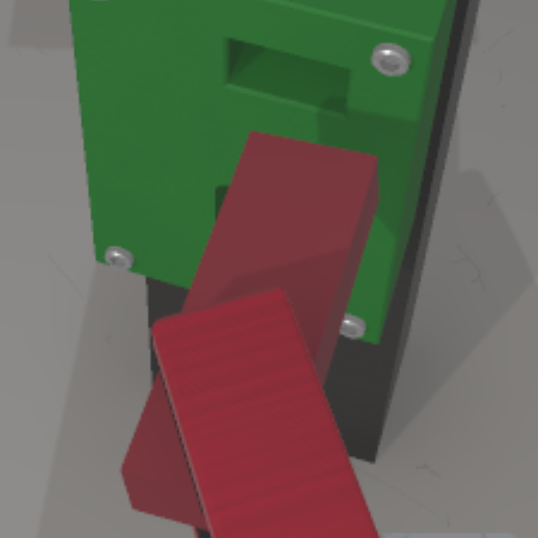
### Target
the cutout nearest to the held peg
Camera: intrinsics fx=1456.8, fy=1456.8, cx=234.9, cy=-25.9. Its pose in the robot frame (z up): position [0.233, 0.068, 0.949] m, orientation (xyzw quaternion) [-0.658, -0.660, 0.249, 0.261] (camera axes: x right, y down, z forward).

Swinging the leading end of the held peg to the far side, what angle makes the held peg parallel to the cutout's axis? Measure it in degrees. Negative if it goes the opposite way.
0
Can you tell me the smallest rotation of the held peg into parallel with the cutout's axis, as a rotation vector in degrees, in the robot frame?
[0, 0, 0]
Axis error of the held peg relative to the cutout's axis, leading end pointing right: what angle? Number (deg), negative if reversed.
0
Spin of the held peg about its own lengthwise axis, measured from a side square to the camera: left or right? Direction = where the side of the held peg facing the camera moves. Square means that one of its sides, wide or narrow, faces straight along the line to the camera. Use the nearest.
Left
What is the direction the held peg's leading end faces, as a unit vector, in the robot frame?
[-0.95, 0.31, 0.01]
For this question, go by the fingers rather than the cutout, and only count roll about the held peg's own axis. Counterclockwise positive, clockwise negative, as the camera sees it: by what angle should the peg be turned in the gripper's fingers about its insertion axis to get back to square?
-4°
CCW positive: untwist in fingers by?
-4°
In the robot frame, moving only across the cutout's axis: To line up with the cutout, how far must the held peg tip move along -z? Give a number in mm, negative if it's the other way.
0.0
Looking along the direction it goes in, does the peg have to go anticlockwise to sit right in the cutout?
No
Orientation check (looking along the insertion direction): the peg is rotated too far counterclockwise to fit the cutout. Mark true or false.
True
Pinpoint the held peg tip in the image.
(315, 166)
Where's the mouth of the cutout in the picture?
(286, 78)
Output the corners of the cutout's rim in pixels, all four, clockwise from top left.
(227, 39), (349, 71), (343, 117), (226, 86)
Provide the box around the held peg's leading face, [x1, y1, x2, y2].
[250, 130, 378, 201]
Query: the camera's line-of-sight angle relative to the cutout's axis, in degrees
53 degrees
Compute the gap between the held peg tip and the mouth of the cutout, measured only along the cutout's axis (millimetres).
13.9 mm
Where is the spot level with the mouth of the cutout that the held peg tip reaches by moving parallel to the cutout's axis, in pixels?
(340, 92)
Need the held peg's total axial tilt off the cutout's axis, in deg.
0 degrees
